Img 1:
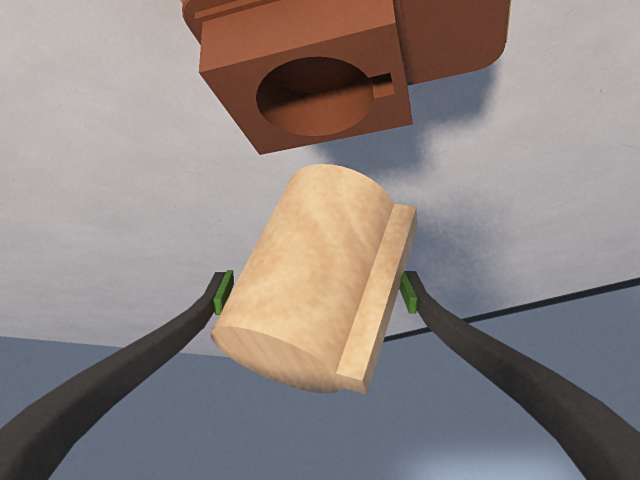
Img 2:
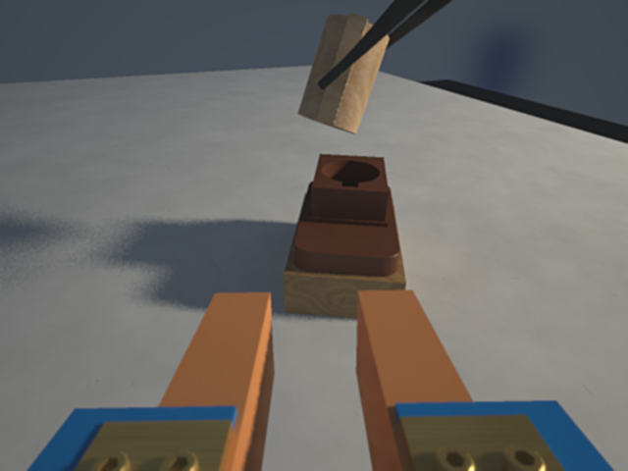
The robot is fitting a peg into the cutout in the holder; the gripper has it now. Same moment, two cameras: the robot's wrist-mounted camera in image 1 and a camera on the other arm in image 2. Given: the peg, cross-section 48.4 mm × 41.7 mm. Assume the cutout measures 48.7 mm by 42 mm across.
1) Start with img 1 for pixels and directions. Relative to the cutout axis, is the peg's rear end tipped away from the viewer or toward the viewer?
Toward
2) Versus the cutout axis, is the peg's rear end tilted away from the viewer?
No
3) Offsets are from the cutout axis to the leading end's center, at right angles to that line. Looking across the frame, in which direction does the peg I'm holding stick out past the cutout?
To the right.
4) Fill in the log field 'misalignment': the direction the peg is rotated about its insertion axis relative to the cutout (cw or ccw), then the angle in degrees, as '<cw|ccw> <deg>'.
cw 2
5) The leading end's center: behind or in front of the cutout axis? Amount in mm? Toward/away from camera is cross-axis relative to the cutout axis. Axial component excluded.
17 mm behind
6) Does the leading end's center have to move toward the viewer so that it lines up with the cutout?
Yes
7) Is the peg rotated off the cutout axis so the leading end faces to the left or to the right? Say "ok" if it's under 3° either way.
Right
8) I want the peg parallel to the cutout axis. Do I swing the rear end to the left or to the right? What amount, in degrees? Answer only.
21° right
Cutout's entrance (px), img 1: (315, 100)
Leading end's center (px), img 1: (341, 206)
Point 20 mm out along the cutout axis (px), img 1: (317, 148)
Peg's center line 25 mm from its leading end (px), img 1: (317, 262)
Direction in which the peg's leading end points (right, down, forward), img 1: [0.34, -0.79, 0.52]
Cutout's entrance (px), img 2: (350, 170)
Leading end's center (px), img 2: (326, 124)
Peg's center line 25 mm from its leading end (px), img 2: (339, 86)
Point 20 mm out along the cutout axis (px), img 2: (352, 144)
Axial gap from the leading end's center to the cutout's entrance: 34 mm
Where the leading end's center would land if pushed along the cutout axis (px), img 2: (325, 171)
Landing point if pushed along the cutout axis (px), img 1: (336, 129)
